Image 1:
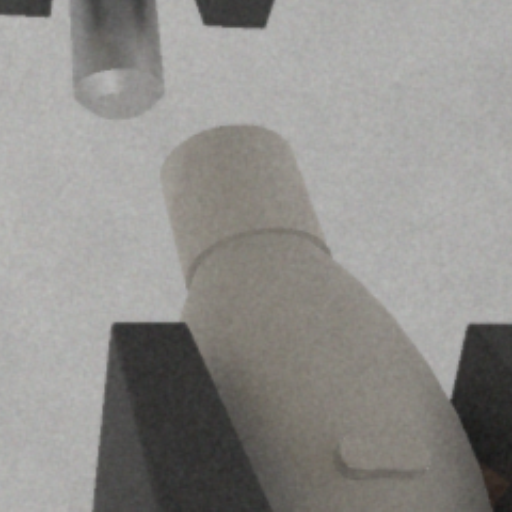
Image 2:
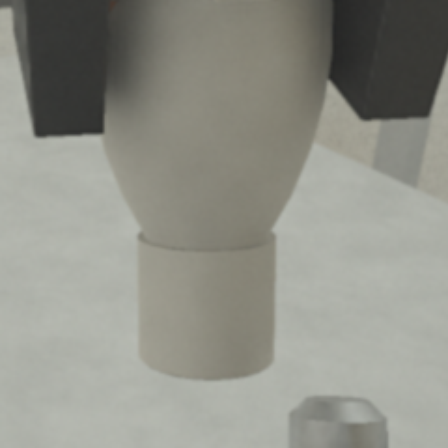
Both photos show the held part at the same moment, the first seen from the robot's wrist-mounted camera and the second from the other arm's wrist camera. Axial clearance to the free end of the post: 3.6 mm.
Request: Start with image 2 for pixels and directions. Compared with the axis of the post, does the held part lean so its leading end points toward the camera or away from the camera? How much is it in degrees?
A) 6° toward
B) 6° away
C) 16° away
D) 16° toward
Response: C

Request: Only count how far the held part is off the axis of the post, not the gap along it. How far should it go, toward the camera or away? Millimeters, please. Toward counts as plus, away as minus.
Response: +1.2 mm

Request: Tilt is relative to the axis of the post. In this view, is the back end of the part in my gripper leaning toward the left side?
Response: No

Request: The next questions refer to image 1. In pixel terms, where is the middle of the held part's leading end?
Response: (225, 167)

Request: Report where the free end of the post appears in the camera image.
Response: (119, 106)

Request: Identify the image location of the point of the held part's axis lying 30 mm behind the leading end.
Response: (315, 454)

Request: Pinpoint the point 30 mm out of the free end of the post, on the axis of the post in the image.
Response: (142, 423)

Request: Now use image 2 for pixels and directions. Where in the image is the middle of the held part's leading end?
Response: (205, 357)

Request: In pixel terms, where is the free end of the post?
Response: (336, 399)

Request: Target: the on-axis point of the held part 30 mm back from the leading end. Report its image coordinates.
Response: (205, 55)

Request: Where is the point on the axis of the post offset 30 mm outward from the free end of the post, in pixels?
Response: (330, 88)

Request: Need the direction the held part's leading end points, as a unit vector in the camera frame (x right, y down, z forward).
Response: [0.05, 0.98, 0.21]

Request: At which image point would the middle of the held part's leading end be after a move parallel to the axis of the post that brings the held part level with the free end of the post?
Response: (205, 393)

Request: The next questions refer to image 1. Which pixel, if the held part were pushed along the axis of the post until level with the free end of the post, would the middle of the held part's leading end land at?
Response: (221, 135)

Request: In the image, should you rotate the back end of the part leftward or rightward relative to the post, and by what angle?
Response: Leftward, 7°

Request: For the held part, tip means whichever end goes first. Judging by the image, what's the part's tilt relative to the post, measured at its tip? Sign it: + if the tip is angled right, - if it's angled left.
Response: -7°
